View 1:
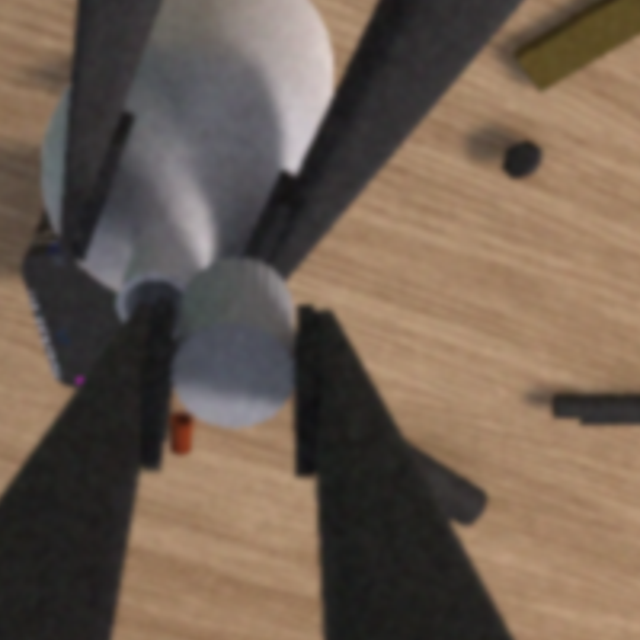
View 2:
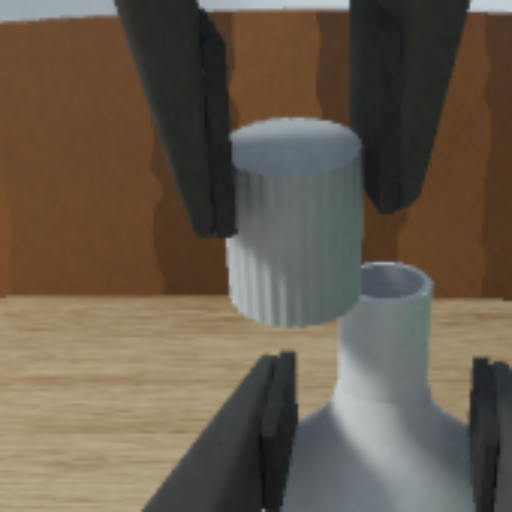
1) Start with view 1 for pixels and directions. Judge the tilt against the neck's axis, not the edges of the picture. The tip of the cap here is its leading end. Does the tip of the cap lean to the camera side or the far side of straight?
It leans to the far side, by 6°.

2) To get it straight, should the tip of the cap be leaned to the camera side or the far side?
Lean it 6° to the camera side.

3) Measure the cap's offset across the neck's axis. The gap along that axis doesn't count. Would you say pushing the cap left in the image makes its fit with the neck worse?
No

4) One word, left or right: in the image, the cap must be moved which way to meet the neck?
left

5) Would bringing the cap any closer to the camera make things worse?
Yes
